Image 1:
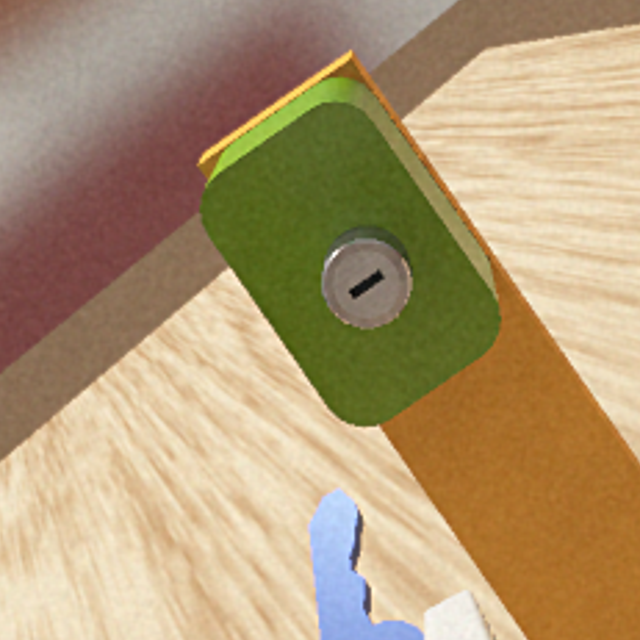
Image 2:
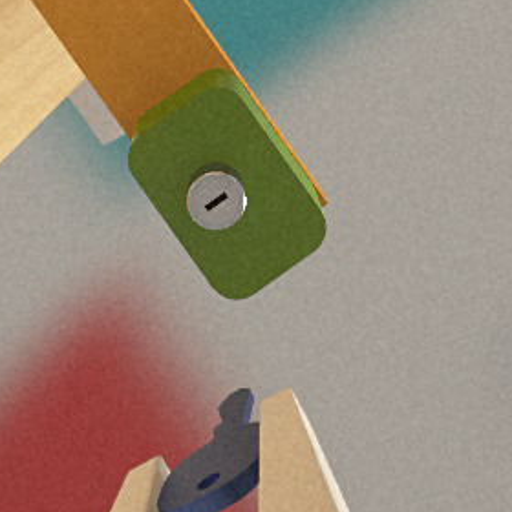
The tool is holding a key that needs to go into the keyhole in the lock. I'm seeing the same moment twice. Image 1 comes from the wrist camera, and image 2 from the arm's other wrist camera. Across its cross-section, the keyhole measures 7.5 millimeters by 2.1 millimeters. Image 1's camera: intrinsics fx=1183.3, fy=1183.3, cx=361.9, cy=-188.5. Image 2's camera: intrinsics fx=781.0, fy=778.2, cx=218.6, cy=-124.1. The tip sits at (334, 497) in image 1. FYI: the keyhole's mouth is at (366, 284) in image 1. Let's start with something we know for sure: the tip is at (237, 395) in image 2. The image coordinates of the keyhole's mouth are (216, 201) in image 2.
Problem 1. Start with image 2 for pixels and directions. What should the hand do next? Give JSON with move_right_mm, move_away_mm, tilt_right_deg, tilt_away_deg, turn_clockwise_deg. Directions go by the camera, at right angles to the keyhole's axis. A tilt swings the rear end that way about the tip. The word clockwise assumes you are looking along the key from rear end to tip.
{"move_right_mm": -2.3, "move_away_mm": -4.2, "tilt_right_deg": 8, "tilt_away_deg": 15, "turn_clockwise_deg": -7}
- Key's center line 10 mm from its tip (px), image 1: (343, 564)
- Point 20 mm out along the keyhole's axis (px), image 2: (217, 232)
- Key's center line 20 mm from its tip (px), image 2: (225, 443)
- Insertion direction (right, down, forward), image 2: [-0.02, 0.00, 1.00]
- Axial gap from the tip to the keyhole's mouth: 79.7 mm
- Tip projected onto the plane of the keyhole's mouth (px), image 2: (224, 215)
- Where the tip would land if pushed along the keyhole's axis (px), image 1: (353, 263)
